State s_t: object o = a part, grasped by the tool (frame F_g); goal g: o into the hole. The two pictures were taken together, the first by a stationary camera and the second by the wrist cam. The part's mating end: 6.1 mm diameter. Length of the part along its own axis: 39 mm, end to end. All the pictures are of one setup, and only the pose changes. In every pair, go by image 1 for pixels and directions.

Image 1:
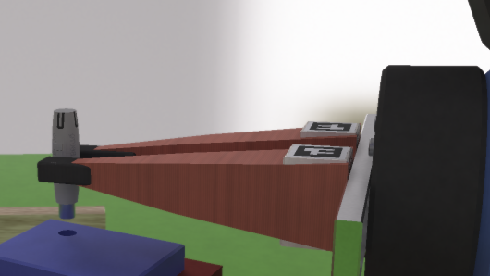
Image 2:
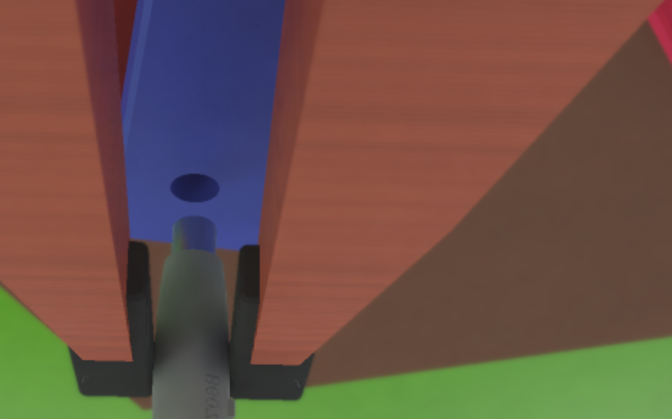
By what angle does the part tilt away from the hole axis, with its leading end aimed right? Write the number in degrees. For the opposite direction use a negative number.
0
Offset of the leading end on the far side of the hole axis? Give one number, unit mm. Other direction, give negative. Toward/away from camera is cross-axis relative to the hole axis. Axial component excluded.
0.0

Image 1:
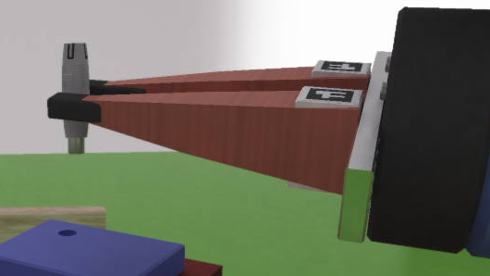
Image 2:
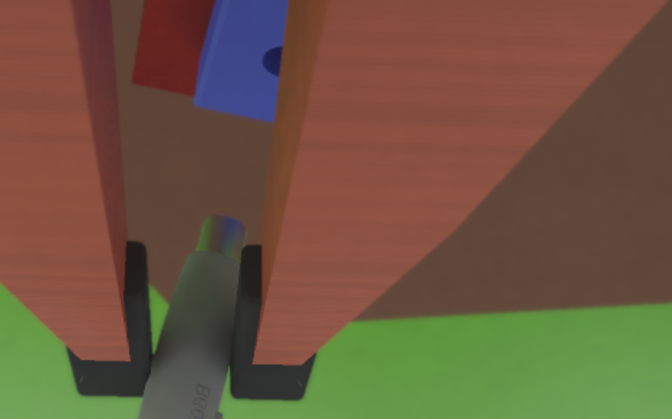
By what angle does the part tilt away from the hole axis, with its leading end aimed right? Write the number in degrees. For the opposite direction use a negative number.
0
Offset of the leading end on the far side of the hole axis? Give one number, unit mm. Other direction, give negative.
4.7

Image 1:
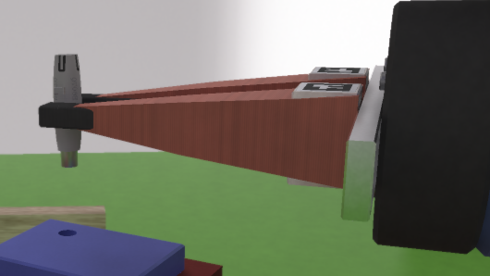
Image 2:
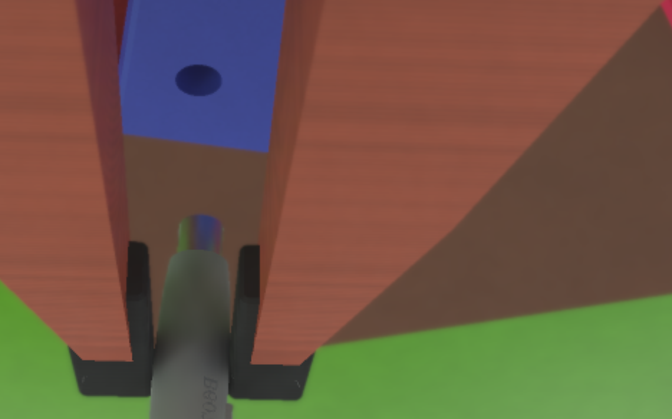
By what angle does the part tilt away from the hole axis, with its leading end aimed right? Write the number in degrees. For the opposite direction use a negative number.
1
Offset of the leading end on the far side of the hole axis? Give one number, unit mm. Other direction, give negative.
-1.4
